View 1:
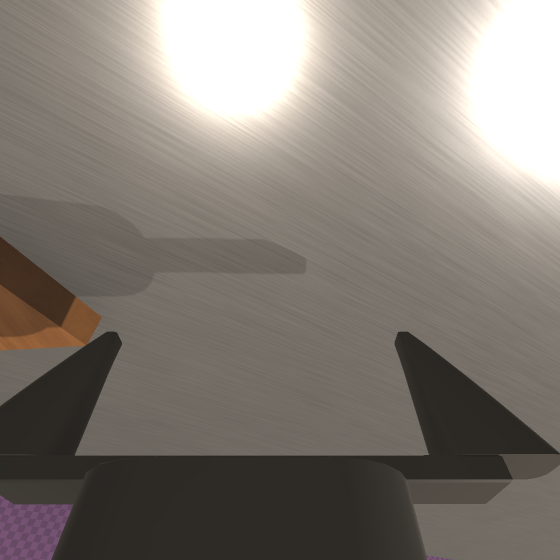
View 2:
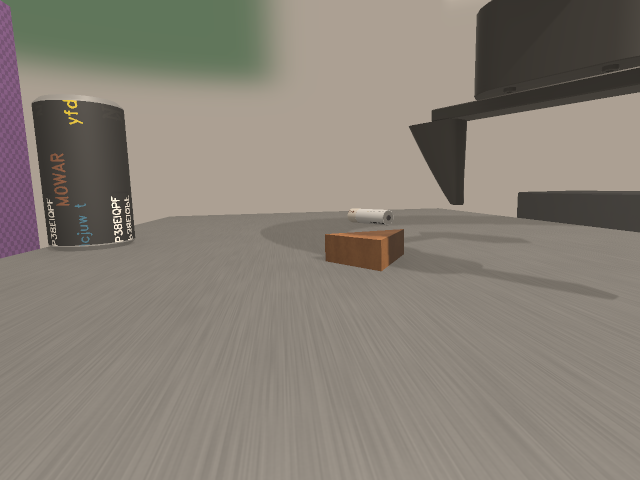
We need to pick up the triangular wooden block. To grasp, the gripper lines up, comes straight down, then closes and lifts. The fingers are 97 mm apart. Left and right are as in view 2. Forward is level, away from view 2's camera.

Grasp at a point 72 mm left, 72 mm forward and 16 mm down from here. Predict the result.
A finger catches its edge, and pushes it aside.
